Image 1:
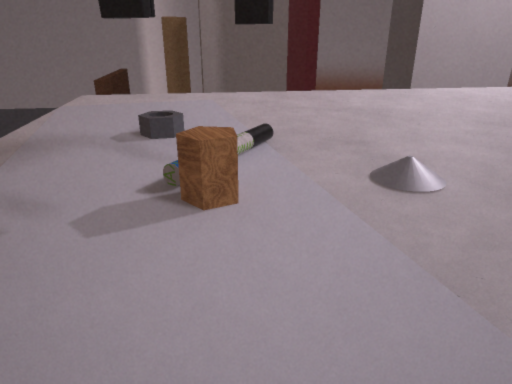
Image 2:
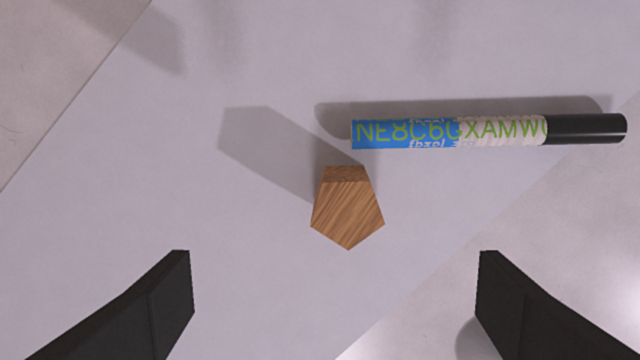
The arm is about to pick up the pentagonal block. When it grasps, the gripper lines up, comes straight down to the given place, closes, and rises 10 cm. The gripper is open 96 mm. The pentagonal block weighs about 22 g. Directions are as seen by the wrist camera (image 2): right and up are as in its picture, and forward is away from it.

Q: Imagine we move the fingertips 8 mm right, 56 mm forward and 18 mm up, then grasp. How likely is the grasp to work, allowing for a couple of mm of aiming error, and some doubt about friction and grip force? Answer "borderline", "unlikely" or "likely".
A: borderline
